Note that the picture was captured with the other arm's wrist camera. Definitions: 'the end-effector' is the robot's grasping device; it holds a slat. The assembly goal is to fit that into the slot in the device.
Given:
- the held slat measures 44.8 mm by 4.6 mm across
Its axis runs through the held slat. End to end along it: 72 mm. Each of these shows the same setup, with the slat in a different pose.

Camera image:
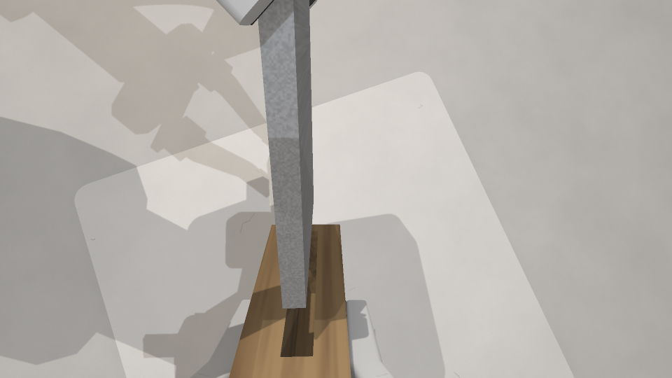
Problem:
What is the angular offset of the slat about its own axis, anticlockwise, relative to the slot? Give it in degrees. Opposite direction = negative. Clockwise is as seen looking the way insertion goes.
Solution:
0
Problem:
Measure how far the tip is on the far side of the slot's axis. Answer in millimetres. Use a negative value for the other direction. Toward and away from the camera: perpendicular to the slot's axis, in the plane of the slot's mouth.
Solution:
0.0
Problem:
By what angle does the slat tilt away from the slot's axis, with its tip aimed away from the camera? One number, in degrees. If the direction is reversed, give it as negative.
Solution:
0
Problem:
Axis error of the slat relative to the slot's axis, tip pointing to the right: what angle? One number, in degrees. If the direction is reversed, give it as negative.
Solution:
0
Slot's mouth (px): [303, 278]
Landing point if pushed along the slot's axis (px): [303, 278]
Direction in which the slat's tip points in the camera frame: [-0.01, 0.90, 0.44]

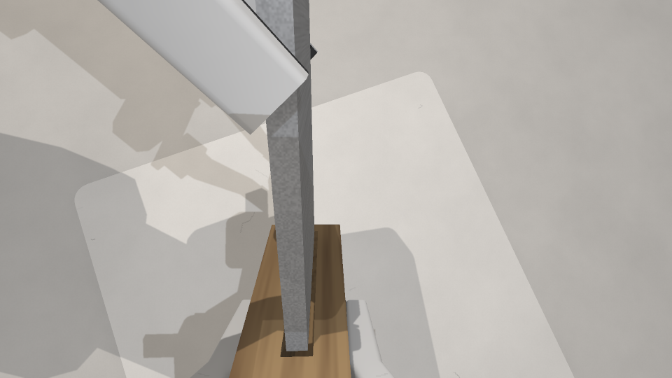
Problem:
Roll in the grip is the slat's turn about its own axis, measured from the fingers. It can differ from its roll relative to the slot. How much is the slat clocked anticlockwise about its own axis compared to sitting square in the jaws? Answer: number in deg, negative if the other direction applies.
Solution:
0
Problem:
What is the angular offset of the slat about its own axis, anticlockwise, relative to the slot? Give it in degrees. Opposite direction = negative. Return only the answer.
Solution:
0
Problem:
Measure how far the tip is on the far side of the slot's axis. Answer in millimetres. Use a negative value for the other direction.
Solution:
-0.1
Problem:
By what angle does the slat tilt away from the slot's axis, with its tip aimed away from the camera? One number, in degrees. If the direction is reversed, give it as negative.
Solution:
0
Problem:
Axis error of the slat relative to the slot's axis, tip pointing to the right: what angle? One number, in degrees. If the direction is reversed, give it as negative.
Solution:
0
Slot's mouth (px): [303, 278]
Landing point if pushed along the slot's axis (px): [303, 279]
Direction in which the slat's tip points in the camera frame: [-0.01, 0.90, 0.44]

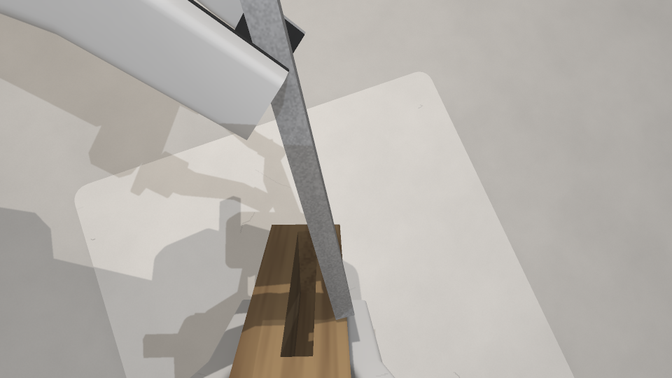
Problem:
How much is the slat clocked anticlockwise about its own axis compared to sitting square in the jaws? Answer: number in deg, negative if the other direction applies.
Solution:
6
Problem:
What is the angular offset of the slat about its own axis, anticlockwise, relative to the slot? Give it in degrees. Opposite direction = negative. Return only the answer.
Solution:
6
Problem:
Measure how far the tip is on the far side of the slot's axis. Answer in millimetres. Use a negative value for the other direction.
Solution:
6.9
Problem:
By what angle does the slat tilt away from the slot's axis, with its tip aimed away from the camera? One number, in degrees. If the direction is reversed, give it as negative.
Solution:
5
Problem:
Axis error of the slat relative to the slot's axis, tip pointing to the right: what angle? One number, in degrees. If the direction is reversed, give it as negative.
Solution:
12
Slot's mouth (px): [303, 278]
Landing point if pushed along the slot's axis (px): [332, 261]
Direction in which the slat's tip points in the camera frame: [0.18, 0.84, 0.52]

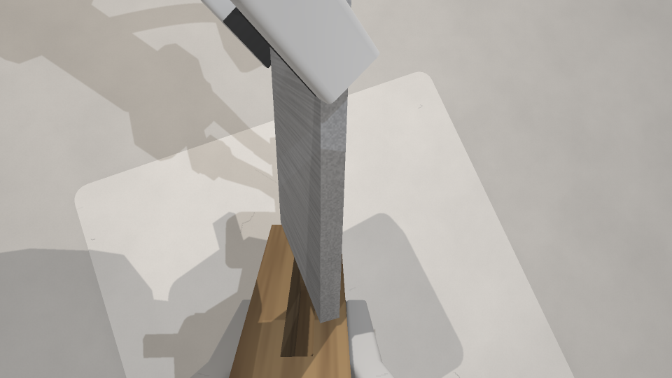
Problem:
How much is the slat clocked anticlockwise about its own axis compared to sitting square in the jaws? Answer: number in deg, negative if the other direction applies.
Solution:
0
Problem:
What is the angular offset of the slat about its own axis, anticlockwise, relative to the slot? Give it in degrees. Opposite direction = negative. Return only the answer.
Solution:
19
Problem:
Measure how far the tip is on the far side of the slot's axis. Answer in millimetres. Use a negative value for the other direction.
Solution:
4.2
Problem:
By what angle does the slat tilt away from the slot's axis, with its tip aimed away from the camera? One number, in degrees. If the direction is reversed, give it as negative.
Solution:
0
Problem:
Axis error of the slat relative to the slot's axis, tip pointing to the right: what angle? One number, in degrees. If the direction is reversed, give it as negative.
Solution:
-1
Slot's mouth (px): [303, 278]
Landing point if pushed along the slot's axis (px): [304, 268]
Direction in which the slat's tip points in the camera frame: [-0.02, 0.90, 0.43]

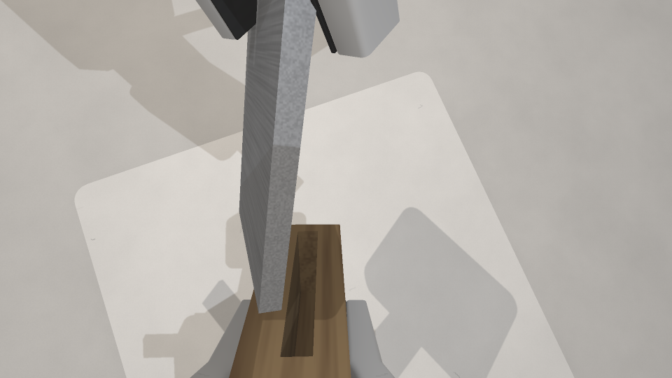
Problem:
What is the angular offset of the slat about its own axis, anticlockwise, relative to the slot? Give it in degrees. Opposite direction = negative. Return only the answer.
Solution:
19
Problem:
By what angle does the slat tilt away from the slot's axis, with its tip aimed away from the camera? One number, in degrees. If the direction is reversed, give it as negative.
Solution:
-3
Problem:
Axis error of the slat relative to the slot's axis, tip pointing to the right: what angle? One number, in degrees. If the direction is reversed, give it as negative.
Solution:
-9
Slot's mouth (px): [303, 278]
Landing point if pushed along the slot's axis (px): [259, 280]
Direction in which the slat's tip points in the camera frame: [-0.15, 0.92, 0.35]
